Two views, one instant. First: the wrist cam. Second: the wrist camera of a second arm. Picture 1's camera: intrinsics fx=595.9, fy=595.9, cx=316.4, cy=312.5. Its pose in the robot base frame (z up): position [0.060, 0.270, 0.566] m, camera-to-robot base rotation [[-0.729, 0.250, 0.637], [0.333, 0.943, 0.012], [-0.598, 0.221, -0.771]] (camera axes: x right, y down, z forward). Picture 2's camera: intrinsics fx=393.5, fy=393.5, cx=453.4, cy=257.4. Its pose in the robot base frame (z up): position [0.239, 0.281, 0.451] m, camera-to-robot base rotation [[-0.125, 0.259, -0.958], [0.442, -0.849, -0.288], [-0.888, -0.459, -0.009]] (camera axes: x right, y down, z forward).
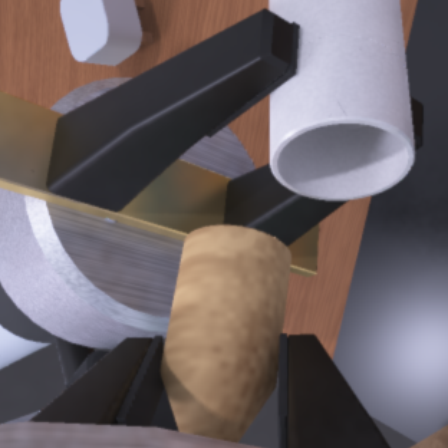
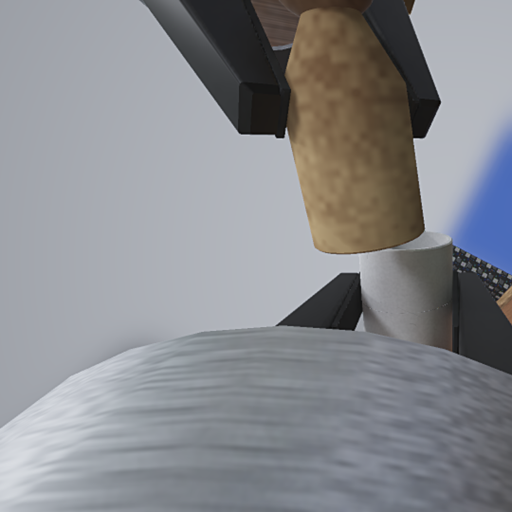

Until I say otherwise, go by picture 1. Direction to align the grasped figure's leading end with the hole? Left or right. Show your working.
Leading end at x=238, y=250, hole at x=342, y=164
Gap along the axis ≈ 7.4 mm
Pushed straight in, it lands at x=239, y=220
Its miss has a component of 103.7 px left
Scale that way ≈ 4.66 px/mm
Offset = 103.7 / 4.66 = 22.3 mm
Final answer: right

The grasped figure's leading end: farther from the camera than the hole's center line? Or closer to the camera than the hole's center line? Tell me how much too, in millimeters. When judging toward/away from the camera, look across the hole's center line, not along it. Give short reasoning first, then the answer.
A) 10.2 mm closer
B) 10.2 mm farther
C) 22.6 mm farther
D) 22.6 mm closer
Picture 1: leading end at x=238, y=250, hole at x=342, y=164
Picture 2: leading end at x=371, y=237, hole at x=406, y=239
Let g be the gap along the axis, d the offset away from picture 1's camera, and s the offset to the right in picture 1
s ≈ -22.3 mm
In picture 1 it looks 17.3 mm out along the axis: 0.84 g + 0.55 d + 0.06 s = 17.3
In picture 2 it looks 0.7 mm out along the axis: 0.98 g - 0.18 d + 0.11 s = 0.7
Solving: g = 7.4 mm, d = 22.6 mm
Final answer: C

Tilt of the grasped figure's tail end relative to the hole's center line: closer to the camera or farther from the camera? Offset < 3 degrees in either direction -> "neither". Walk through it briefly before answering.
Leading end at x=238, y=250
30 mm back along its center line: x=219, y=377
If it were straight, that would be at x=237, y=378
The difference has a component of 0.3 px closer to the camera
At about 1.19 px/mm, that's 0.3 / 1.19 = 0.3 mm
Its tail end leans asin(0.3 / 30) = 1° that way, so its leading end points farther from the camera
Final answer: neither

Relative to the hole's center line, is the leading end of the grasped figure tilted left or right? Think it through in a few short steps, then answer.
Leading end at x=238, y=250
30 mm back along its center line: x=219, y=377
If it were straight, that would be at x=237, y=378
The difference has a component of 17.8 px left
At about 4.77 px/mm, that's 17.8 / 4.77 = 3.7 mm
Its tail end leans asin(3.7 / 30) = 7° that way, so its leading end points right
Final answer: right
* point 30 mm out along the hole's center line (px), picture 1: x=350, y=306
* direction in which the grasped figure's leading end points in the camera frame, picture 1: [0.09, -0.93, 0.34]
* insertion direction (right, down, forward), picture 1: [-0.03, -0.94, 0.33]
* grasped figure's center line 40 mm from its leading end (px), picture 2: x=334, y=35
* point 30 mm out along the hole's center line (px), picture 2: x=402, y=136
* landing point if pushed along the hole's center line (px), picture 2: x=373, y=269

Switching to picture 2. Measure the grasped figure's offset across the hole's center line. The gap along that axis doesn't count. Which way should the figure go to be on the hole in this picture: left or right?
right

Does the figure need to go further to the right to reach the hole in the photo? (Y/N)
Y

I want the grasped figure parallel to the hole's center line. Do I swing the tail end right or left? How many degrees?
right, 7 degrees

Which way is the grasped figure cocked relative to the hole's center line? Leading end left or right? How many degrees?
right, 7 degrees
